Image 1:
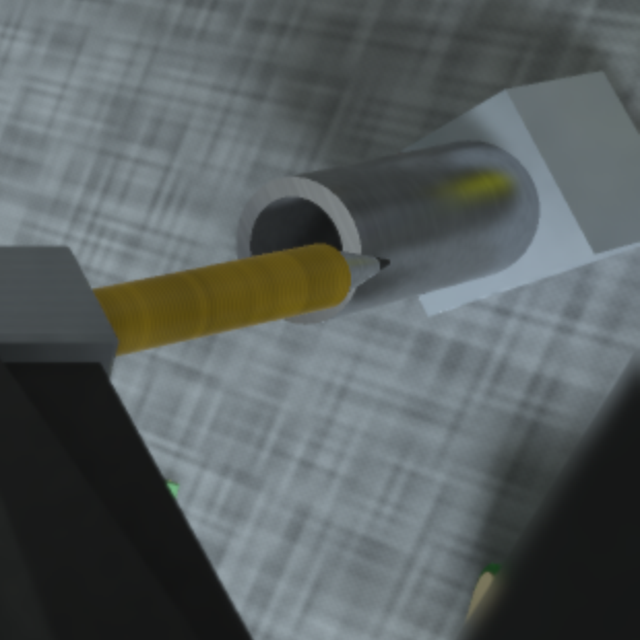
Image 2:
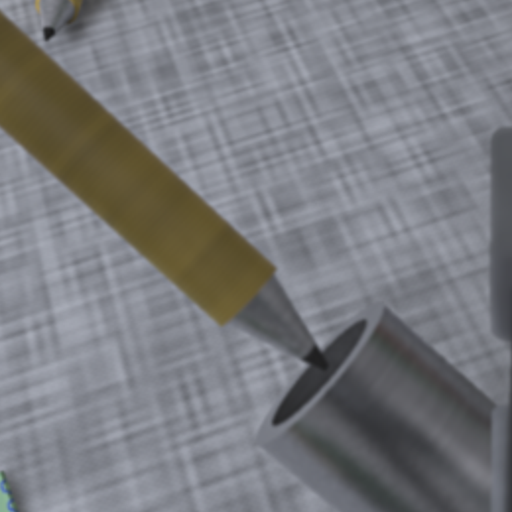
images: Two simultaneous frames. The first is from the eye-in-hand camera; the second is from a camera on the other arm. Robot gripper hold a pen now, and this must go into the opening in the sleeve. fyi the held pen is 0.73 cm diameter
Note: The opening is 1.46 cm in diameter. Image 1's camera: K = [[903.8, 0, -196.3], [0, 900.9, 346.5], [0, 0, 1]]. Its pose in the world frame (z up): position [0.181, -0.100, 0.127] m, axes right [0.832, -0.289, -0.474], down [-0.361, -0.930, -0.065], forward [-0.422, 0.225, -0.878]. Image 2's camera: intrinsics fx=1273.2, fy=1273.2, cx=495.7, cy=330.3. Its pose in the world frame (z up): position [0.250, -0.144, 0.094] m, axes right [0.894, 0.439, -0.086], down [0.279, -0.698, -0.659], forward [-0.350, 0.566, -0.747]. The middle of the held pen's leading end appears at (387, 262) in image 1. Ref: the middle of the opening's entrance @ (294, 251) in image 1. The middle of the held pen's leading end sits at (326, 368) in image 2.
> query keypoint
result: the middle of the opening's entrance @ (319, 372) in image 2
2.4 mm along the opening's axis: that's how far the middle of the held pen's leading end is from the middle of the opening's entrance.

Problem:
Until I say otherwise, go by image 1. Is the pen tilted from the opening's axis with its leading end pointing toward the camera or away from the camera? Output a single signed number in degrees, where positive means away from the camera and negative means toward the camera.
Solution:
-1
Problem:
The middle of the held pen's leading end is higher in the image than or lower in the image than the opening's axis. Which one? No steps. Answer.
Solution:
lower
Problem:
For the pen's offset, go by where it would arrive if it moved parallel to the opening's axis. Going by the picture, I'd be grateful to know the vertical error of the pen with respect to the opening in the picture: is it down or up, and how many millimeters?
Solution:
Down, 4.0 mm
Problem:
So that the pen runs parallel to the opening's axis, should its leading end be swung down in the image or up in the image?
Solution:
up
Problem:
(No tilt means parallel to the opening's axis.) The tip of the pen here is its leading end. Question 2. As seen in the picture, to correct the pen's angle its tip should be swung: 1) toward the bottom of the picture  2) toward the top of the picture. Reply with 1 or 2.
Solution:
2
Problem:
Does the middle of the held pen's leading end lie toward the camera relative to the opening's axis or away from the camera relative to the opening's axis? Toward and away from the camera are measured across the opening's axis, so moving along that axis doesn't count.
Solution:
toward
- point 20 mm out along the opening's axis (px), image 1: (169, 281)
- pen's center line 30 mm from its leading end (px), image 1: (170, 308)
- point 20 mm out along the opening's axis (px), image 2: (169, 241)
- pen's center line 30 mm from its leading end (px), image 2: (72, 135)
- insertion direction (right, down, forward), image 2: [0.71, 0.66, 0.26]
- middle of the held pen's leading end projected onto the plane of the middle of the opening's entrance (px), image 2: (346, 385)
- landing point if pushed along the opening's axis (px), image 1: (402, 258)
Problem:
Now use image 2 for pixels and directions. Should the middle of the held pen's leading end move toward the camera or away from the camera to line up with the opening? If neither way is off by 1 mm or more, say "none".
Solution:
away
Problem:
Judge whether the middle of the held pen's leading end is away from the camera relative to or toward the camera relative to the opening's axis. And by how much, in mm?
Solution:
toward, 15.0 mm
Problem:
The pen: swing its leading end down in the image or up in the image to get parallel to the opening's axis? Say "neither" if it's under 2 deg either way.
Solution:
neither
